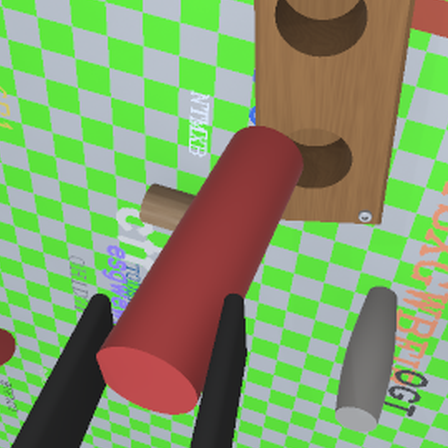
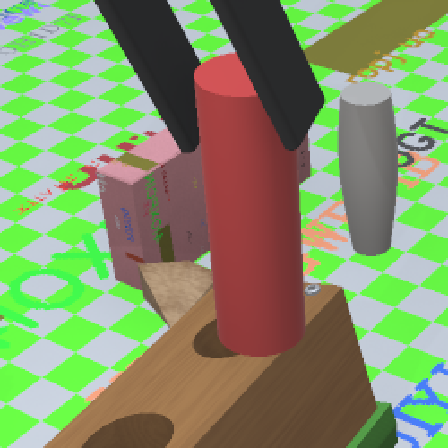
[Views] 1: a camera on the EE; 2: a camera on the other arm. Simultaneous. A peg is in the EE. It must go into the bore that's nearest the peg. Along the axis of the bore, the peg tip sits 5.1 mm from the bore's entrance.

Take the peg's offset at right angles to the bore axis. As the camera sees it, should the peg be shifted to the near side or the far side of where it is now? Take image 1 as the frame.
the far side
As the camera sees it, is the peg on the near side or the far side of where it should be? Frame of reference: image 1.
the near side
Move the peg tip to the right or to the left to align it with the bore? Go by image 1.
Right
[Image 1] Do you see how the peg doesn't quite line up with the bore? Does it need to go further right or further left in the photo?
It needs to go further right.
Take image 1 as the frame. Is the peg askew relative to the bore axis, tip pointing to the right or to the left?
Right
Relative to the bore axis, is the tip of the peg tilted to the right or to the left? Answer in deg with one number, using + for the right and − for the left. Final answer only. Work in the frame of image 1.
15
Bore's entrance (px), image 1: [312, 159]
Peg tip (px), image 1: [266, 157]
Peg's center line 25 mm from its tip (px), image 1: [231, 221]
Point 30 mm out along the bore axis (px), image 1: [309, 239]
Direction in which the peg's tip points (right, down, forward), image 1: [0.26, -0.57, 0.78]
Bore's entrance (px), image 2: [235, 332]
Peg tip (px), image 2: [261, 329]
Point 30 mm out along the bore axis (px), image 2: [200, 229]
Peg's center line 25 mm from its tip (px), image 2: [255, 243]
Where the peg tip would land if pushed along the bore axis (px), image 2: [267, 346]
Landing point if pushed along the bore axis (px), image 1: [267, 145]
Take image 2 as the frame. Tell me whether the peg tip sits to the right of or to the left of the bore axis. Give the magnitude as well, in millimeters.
6.3 mm right
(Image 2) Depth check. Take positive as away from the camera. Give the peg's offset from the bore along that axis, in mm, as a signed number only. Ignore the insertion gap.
-12.0
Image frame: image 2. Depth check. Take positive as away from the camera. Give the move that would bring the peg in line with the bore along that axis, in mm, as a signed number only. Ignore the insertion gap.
+12.0
